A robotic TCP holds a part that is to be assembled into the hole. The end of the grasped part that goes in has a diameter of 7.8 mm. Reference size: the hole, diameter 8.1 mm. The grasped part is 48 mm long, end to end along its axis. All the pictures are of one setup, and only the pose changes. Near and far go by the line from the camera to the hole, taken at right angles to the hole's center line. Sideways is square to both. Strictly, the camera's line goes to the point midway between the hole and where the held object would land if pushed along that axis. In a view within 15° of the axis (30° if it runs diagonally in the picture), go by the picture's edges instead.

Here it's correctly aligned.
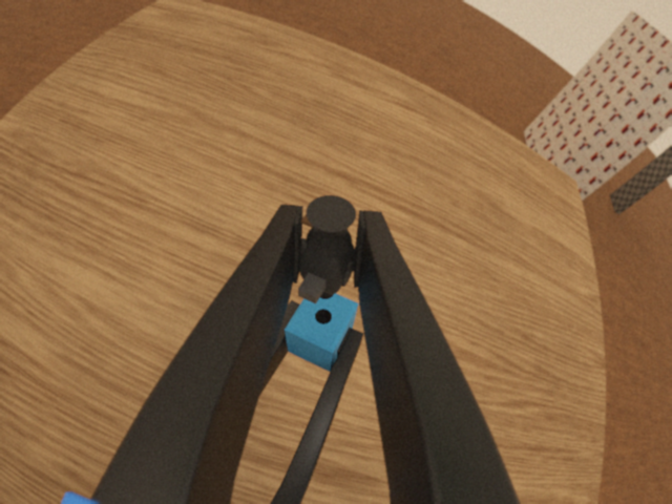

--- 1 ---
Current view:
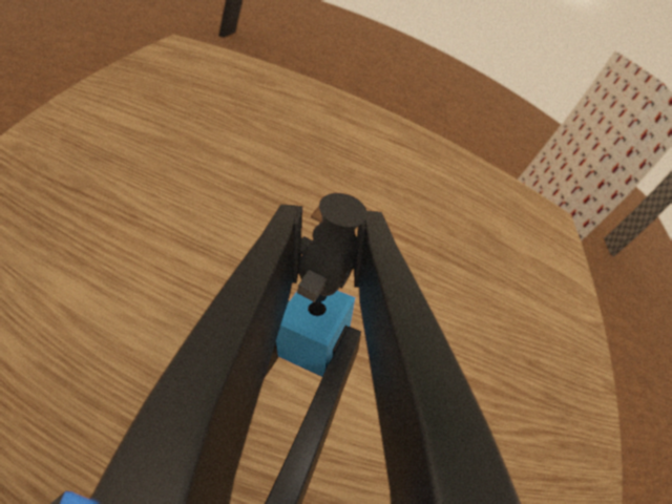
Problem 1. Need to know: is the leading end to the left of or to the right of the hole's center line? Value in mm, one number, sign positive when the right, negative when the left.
0

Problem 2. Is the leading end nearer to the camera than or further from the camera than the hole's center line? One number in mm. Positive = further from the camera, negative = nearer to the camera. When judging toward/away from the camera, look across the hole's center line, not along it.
0

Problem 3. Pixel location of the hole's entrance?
(317, 308)

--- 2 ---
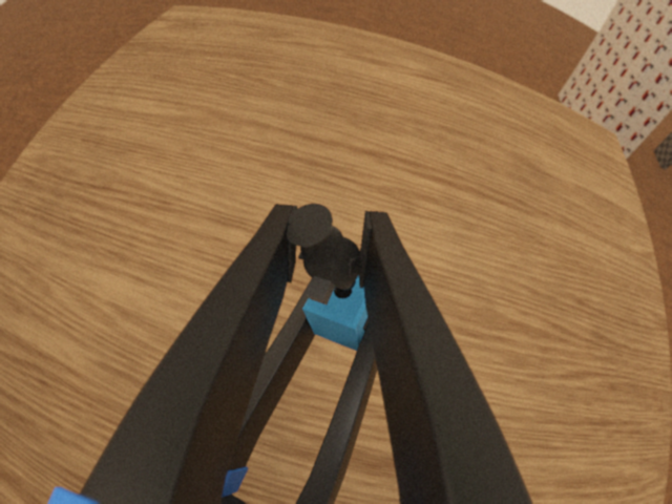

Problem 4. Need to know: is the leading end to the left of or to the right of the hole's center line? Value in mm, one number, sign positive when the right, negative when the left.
+2

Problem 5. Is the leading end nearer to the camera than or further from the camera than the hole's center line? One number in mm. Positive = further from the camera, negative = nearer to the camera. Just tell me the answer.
+1

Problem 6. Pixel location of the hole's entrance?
(343, 290)

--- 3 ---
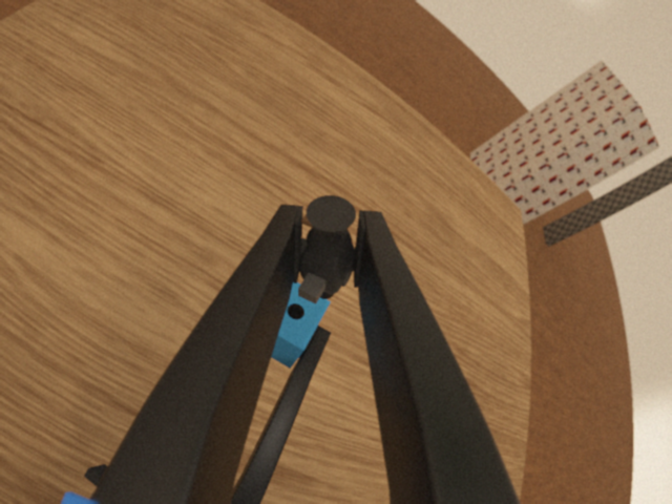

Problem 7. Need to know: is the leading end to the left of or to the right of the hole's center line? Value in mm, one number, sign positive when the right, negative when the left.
+7

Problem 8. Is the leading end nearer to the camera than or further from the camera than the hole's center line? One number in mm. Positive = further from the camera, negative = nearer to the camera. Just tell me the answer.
+5

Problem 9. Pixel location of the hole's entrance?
(295, 311)

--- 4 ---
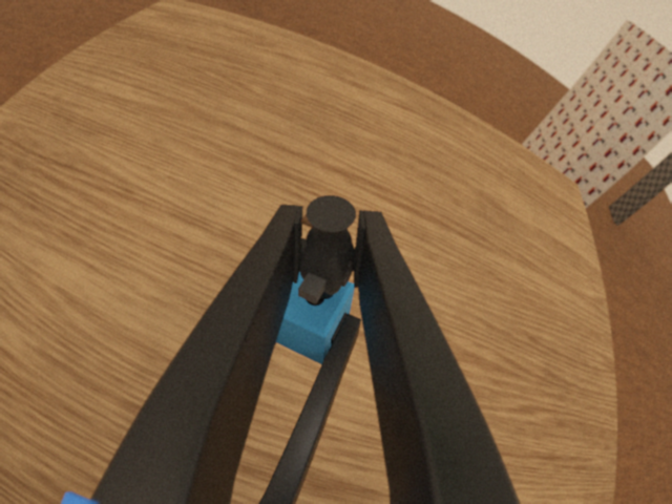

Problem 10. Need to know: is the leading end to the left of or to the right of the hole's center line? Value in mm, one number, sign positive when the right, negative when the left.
+4

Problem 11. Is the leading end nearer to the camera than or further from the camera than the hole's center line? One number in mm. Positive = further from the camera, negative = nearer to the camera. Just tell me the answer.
+2

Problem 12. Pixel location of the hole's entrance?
(315, 297)

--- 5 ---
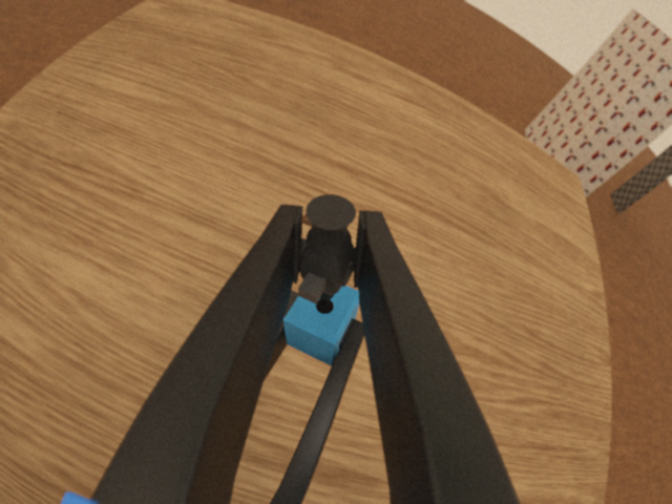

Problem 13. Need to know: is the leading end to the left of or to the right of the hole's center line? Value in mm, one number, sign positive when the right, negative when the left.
0

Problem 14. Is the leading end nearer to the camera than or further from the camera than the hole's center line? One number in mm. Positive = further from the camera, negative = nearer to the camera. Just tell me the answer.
0

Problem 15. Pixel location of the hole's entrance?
(324, 306)

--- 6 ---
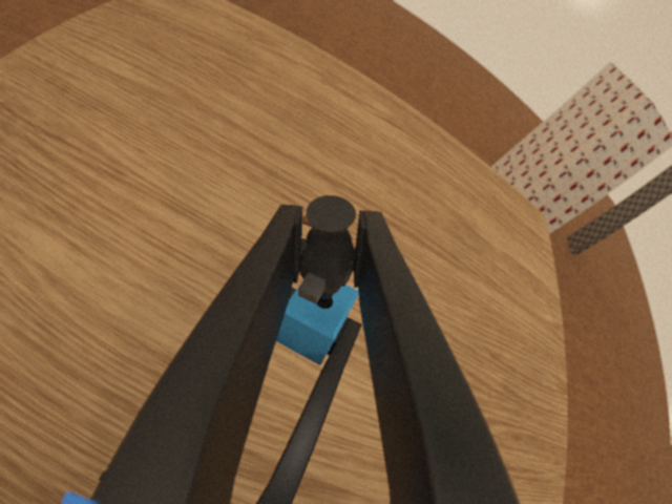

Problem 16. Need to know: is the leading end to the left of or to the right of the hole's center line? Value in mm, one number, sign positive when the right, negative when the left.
-1

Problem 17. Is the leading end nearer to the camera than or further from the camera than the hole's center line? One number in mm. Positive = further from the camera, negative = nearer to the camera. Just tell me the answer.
-1

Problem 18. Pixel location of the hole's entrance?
(324, 300)

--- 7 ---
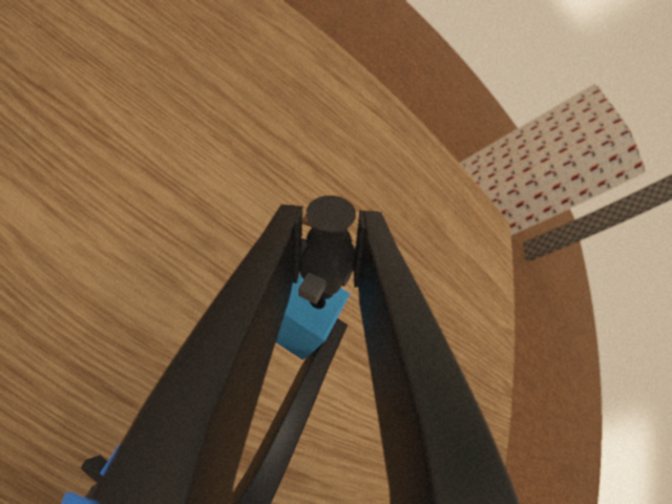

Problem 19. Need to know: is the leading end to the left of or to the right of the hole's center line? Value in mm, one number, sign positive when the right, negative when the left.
0

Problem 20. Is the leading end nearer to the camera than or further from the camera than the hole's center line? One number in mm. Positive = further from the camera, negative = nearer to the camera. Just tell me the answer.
-2

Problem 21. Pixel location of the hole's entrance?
(317, 300)
